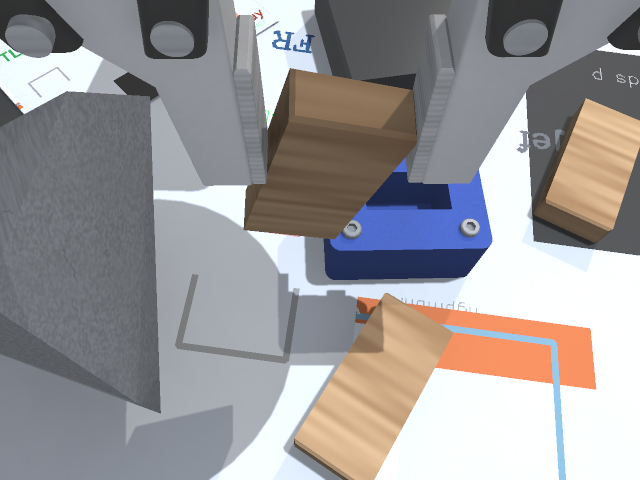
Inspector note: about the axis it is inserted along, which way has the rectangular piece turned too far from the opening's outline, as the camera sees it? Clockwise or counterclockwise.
clockwise
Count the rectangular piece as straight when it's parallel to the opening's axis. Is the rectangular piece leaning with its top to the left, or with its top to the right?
Top to the right
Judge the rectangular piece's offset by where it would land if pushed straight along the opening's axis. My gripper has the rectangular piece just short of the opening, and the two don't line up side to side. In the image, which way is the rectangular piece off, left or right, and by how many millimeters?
Left, 25.6 mm
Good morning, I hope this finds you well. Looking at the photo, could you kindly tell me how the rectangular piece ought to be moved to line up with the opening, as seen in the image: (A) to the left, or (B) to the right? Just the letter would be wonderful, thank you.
B
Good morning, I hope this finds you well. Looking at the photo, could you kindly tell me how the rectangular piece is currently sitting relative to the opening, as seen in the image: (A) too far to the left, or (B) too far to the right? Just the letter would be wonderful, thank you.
A
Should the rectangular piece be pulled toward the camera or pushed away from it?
pushed
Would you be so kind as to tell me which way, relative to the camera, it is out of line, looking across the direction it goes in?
Toward the camera
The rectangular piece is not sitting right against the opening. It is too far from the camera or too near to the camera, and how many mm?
Too near to the camera, by 23.7 mm.
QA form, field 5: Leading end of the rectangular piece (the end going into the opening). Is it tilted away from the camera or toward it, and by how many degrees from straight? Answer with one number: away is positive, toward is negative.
2°
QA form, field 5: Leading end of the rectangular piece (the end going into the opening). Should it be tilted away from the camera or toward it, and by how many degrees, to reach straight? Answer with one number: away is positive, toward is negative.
-2°
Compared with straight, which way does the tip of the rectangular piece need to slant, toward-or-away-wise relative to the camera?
Toward the camera
